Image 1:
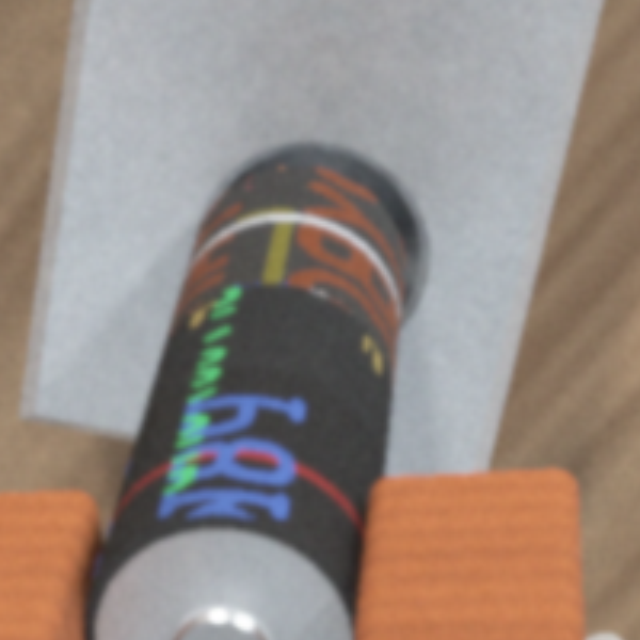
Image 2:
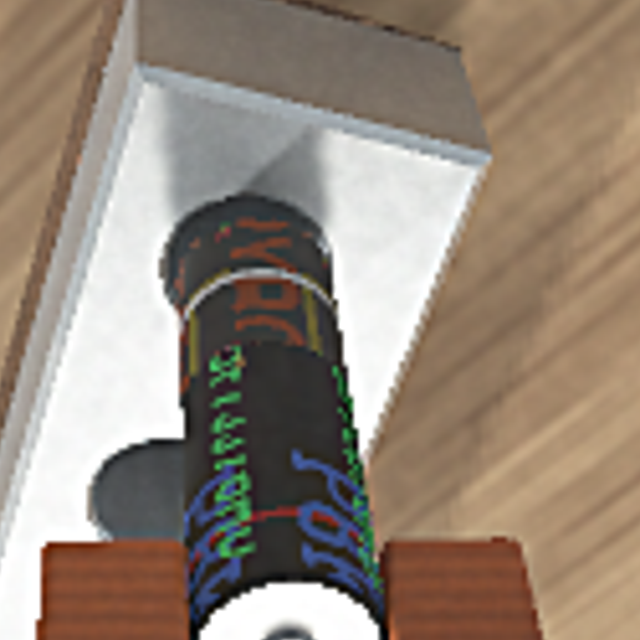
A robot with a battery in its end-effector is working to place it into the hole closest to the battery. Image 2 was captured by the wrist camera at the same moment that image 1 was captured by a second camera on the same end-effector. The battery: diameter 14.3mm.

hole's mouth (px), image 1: [312, 256]
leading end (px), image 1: [298, 266]
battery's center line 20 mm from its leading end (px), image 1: [274, 391]
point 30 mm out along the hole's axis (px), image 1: [277, 449]
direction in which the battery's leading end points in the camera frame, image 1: [0.09, -0.52, 0.85]
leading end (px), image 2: [254, 285]
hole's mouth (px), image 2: [246, 268]
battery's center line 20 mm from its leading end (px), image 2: [266, 410]
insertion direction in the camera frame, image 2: [0.00, -0.59, 0.81]
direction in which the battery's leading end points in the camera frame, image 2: [0.00, -0.59, 0.81]
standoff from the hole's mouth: 0.0024 m
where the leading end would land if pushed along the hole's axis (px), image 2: [253, 271]
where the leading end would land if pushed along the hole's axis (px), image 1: [301, 252]
